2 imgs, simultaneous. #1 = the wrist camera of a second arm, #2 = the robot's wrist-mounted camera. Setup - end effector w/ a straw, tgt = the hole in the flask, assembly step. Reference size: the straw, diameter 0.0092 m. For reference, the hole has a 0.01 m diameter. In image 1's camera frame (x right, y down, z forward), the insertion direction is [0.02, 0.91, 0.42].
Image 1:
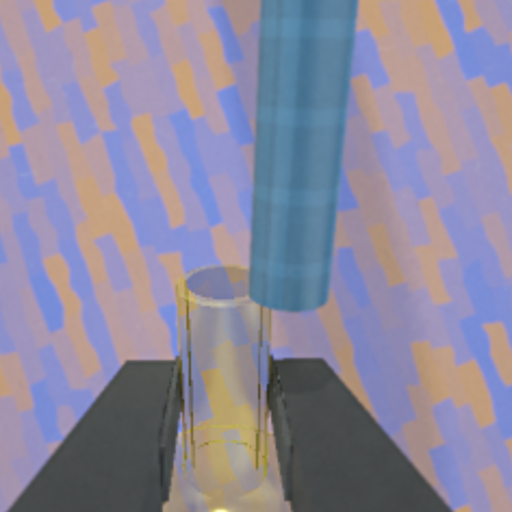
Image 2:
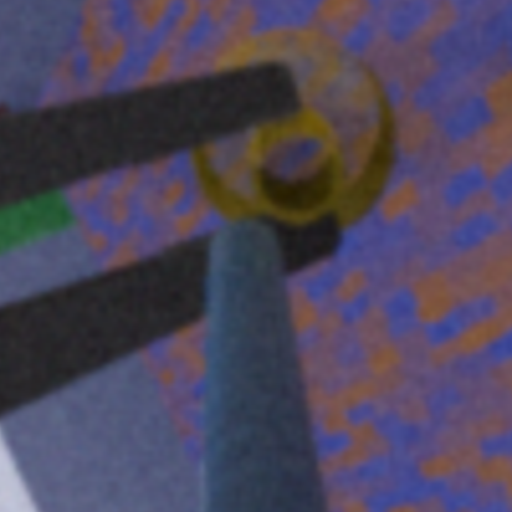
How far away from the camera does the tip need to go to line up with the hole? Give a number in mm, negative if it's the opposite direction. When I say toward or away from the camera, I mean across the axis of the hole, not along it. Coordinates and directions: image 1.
9
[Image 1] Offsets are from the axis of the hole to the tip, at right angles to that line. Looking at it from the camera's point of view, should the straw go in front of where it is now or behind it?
behind
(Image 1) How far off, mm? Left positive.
-8 mm
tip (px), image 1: (288, 293)
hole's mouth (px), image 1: (223, 282)
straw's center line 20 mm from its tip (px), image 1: (301, 113)
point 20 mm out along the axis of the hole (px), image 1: (222, 126)
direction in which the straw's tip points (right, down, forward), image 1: [-0.01, 0.92, 0.40]
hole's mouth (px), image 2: (298, 175)
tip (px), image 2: (245, 253)
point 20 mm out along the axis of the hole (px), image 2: (302, 198)
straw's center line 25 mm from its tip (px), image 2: (248, 300)
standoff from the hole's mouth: 3 mm
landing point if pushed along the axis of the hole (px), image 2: (245, 249)
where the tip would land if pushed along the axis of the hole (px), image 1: (287, 316)
